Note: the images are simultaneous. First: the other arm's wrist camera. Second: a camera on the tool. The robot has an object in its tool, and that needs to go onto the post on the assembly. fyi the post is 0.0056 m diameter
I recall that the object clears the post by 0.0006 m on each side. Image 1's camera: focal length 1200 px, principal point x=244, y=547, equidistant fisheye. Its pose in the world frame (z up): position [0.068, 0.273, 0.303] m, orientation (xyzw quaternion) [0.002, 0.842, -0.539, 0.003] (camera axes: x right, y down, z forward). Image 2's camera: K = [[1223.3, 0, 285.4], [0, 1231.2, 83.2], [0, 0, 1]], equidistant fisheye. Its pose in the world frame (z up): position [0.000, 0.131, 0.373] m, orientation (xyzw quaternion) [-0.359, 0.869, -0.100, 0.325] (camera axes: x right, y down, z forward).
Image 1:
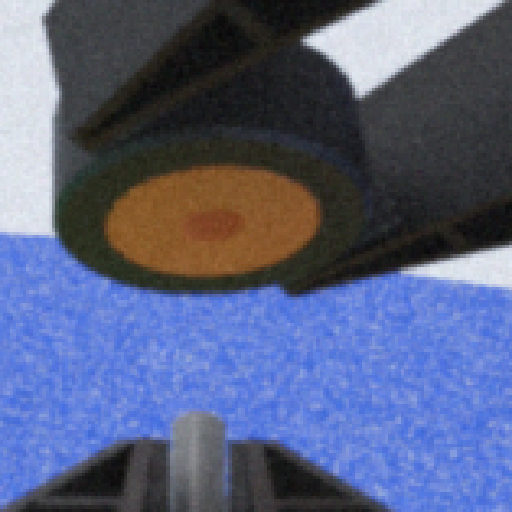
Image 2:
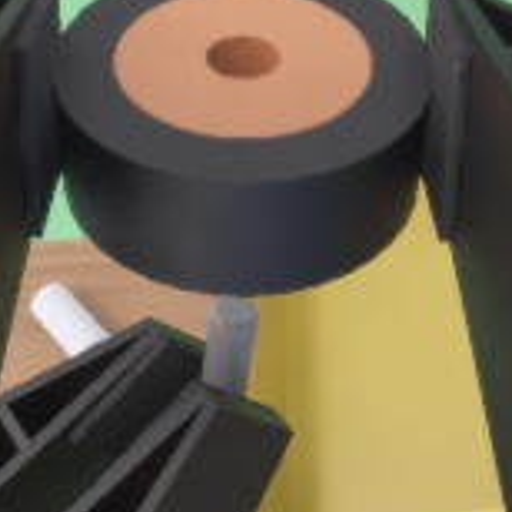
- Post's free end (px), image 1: x=199, y=420
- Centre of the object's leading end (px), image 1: x=213, y=225
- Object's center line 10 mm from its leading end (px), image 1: x=208, y=148
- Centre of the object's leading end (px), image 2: x=241, y=174
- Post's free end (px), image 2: x=236, y=308
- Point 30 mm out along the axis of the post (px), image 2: x=271, y=87
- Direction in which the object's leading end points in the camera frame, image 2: [-0.03, 0.81, 0.59]
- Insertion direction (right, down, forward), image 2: [-0.14, 0.80, 0.59]
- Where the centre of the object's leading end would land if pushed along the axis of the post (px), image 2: x=218, y=325
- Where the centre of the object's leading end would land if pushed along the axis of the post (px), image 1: x=211, y=406
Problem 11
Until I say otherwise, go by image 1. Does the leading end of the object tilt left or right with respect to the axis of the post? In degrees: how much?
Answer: Right, 4°
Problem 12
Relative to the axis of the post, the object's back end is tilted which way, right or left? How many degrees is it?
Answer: Left, 4°
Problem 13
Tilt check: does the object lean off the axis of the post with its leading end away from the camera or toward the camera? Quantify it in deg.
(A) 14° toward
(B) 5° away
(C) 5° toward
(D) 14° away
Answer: B
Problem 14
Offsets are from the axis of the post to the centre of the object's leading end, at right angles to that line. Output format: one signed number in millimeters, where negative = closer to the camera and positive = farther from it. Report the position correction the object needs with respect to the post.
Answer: 3.0
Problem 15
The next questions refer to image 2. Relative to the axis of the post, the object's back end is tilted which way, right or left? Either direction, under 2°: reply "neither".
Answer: Left
